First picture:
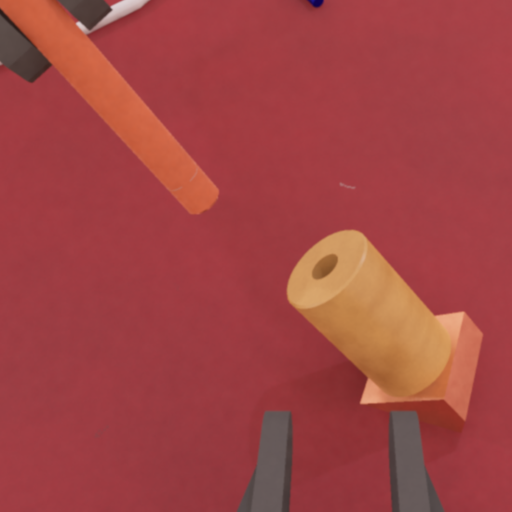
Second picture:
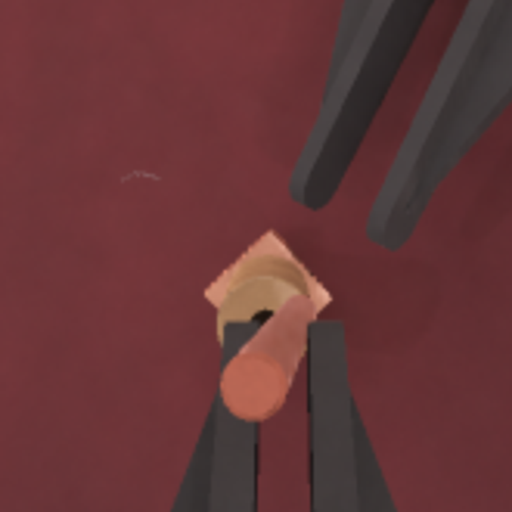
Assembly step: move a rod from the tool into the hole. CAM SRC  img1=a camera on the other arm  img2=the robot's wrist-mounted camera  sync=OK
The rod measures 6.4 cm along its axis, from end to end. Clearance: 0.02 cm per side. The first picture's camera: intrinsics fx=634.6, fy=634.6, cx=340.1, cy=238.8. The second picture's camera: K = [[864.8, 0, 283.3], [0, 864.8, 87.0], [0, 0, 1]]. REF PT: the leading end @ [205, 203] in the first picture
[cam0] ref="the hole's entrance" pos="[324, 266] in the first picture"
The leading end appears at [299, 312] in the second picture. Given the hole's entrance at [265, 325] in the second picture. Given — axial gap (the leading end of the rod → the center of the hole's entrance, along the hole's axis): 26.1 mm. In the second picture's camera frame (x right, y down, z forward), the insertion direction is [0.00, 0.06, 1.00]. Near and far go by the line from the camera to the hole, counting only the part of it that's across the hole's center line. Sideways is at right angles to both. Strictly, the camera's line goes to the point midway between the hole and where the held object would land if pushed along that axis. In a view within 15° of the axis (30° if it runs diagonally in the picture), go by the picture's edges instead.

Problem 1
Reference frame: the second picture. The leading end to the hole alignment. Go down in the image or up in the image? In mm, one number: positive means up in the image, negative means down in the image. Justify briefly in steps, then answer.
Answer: Leading end at [299, 312], hole at [265, 325]
Gap along the axis ≈ 26.1 mm
Pushed straight in, it lands at [297, 283]
Its miss has a component of 42.0 px up in the image
Scale that way ≈ 5.53 px/mm
Offset = 42.0 / 5.53 = 7.6 mm
Answer: -7.6
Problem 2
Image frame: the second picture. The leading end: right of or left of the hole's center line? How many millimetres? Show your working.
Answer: Leading end at [299, 312], hole at [265, 325]
Gap along the axis ≈ 26.1 mm
Pushed straight in, it lands at [297, 283]
Its miss has a component of 32.0 px right
Scale that way ≈ 5.46 px/mm
Offset = 32.0 / 5.46 = 5.9 mm
Answer: Right, 5.9 mm
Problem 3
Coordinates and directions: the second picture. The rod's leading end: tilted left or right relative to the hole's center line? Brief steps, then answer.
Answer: Leading end at [299, 312]
50 mm back along its center line: [269, 360]
If it were straight, that would be at [309, 417]
The difference has a component of 39.9 px left
At about 10.41 px/mm, that's 39.9 / 10.41 = 3.8 mm
Its rear end leans asin(3.8 / 50) = 4° that way, so its leading end points right
Answer: Right
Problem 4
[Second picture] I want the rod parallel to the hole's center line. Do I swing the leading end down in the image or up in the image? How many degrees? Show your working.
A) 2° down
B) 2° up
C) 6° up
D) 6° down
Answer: Leading end at [299, 312]
50 mm back along its center line: [269, 360]
If it were straight, that would be at [309, 417]
The difference has a component of 55.6 px up in the image
At about 10.61 px/mm, that's 55.6 / 10.61 = 5.2 mm
Its rear end leans asin(5.2 / 50) = 6° that way, so its leading end points down in the image
Answer: C
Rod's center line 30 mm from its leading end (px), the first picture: [52, 30]
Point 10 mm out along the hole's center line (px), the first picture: [289, 229]
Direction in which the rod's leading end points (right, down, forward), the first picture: [0.49, 0.65, 0.58]
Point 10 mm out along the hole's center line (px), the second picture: [264, 338]
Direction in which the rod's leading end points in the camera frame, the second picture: [0.08, 0.16, 0.98]
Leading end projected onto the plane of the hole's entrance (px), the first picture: [313, 308]
